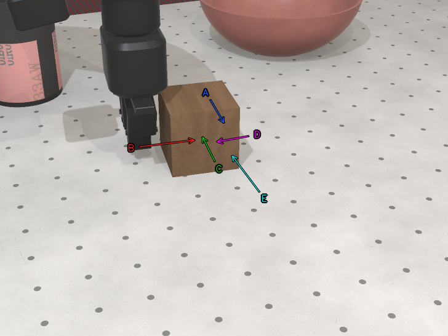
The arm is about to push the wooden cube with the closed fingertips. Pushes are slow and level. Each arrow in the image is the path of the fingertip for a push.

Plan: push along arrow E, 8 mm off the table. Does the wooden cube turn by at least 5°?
Yes.
